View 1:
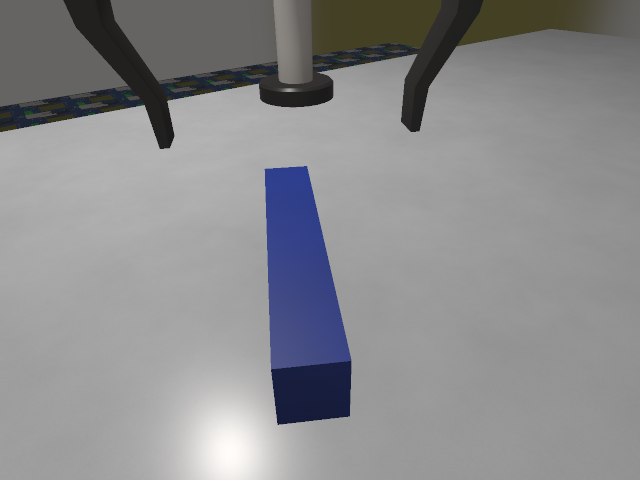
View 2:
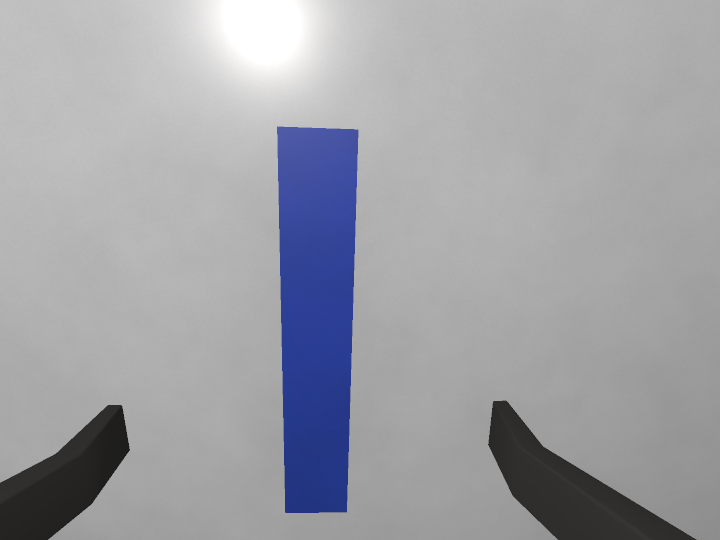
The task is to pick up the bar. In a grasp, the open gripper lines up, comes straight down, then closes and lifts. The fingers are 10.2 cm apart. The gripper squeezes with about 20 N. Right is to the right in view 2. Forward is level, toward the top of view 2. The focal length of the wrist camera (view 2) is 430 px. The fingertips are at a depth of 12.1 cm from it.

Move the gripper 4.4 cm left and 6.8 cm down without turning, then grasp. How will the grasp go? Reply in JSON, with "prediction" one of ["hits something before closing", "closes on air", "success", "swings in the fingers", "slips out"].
{"prediction": "hits something before closing"}

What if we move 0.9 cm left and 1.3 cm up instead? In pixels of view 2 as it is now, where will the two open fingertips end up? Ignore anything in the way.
(62, 463) and (471, 457)

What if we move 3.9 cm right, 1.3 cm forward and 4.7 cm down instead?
(288, 317) and (554, 315)

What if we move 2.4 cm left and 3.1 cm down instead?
(98, 371) and (393, 369)
